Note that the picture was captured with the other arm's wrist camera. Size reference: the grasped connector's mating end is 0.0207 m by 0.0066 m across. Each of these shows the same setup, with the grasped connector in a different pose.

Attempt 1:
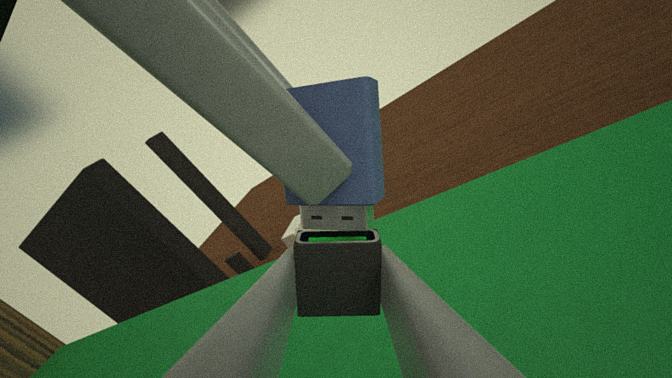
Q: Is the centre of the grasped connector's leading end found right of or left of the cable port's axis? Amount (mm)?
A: 0 mm
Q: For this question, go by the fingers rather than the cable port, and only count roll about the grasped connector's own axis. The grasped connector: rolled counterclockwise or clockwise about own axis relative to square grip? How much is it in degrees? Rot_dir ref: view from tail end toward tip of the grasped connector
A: clockwise, 21.8°
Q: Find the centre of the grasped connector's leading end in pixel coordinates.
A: (337, 226)
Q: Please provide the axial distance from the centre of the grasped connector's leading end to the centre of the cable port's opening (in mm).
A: 3 mm

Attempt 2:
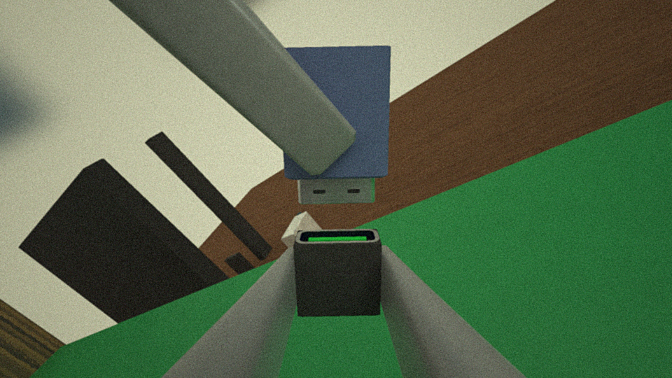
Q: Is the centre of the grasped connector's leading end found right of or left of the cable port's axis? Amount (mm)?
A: 0 mm
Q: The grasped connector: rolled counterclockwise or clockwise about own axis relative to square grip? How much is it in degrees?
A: 0.0°
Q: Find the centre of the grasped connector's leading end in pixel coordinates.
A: (336, 200)
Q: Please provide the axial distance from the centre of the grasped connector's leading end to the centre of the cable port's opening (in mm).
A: 11 mm

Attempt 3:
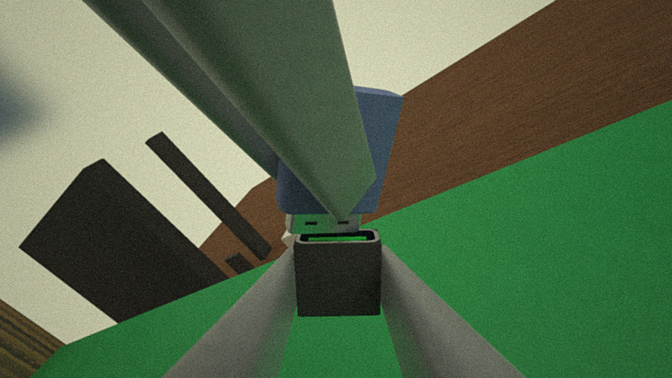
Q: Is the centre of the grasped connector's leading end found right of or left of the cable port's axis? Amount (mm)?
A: left, 4 mm
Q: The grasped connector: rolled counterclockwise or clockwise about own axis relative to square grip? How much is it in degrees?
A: clockwise, 29.4°
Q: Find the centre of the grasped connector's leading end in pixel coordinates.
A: (322, 227)
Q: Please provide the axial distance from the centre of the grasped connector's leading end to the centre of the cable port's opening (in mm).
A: 3 mm

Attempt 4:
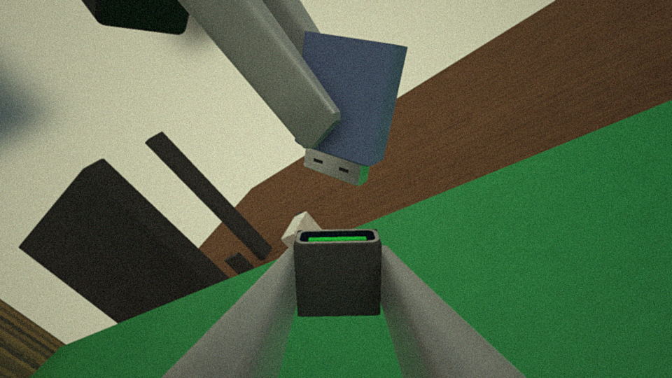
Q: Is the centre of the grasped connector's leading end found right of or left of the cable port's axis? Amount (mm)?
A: 0 mm
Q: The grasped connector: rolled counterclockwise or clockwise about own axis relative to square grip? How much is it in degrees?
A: counterclockwise, 4.3°
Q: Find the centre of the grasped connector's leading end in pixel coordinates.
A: (334, 173)
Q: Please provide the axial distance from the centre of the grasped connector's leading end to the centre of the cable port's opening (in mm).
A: 15 mm

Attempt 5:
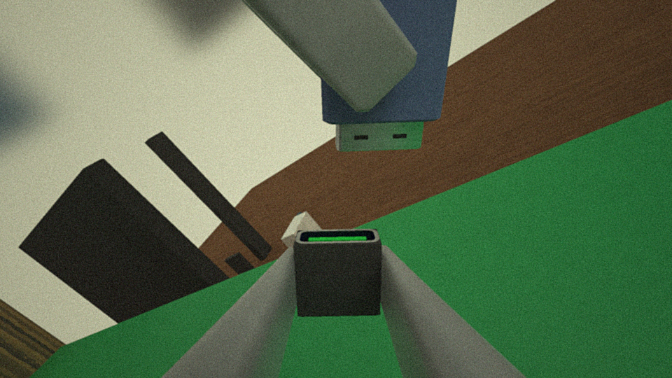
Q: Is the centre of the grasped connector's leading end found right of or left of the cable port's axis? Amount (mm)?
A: right, 11 mm
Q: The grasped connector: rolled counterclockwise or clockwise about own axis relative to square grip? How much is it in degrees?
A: counterclockwise, 2.3°
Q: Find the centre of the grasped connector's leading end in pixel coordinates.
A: (377, 145)
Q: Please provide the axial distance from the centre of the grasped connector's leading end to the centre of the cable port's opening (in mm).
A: 26 mm

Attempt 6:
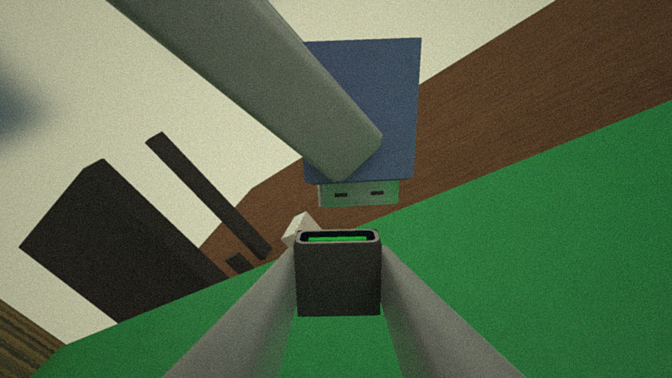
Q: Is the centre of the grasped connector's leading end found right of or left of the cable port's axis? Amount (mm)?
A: right, 6 mm
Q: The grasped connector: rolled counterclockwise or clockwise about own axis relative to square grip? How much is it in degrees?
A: counterclockwise, 2.1°
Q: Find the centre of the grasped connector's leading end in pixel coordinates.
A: (357, 201)
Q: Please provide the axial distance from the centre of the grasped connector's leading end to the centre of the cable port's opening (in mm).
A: 12 mm

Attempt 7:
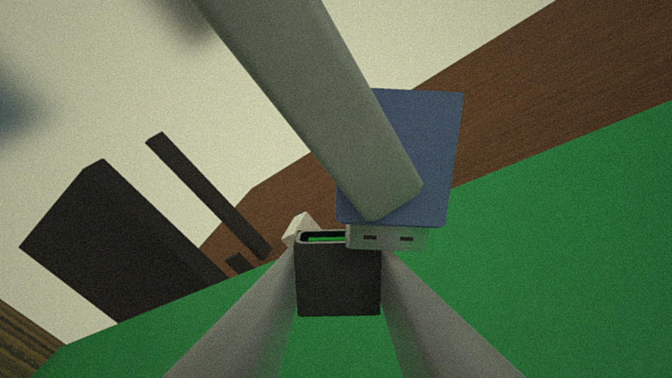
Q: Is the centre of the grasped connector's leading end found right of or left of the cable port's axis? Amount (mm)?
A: right, 13 mm
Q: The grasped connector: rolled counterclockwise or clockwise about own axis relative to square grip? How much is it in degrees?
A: 0.0°
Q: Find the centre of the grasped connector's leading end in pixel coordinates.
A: (385, 245)
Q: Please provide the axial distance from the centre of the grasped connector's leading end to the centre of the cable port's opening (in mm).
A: 1 mm

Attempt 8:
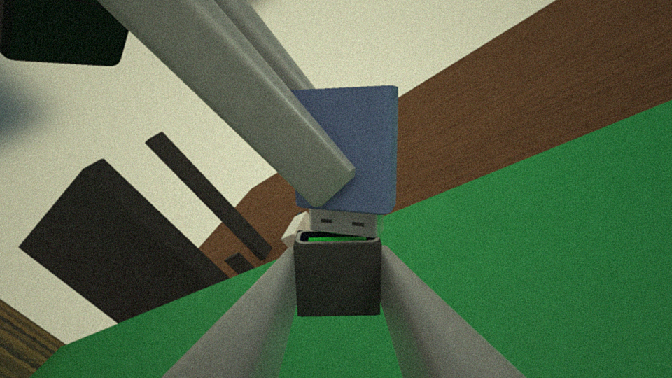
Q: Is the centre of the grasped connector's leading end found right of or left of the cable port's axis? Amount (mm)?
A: right, 3 mm
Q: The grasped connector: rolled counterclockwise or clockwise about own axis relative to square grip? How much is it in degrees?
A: 0.0°
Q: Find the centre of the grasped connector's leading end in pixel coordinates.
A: (346, 230)
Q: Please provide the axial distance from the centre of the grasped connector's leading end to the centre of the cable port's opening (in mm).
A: 2 mm
